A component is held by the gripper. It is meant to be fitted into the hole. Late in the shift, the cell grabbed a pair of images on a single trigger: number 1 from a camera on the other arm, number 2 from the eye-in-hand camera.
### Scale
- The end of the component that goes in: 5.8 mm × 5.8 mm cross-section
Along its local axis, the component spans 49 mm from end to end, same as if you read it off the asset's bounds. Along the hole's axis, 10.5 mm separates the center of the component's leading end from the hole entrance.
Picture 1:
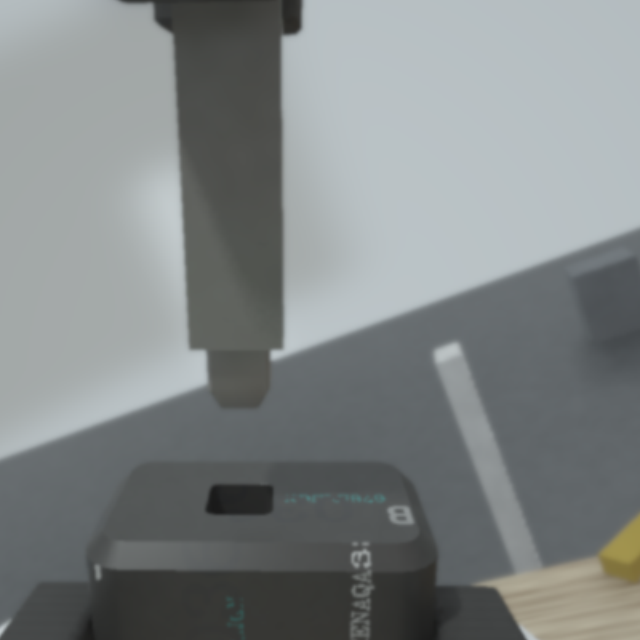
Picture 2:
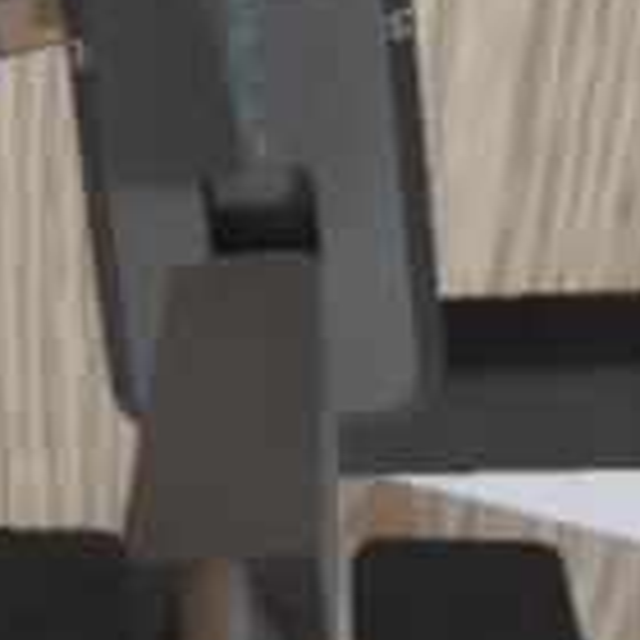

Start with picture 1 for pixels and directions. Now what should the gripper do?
It's lined up and straight, so guide it straight in.
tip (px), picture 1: (240, 401)
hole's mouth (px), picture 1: (240, 498)
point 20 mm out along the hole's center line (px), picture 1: (234, 306)
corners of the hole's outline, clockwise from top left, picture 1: (211, 483), (273, 483), (272, 514), (204, 514)
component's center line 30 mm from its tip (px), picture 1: (231, 68)
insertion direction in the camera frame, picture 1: [0.02, 0.96, 0.29]
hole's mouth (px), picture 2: (262, 224)
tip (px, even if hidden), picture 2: (258, 289)
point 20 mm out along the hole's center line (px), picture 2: (249, 371)
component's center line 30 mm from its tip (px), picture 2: (234, 589)
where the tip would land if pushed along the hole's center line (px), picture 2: (264, 219)
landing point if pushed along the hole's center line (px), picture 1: (243, 499)
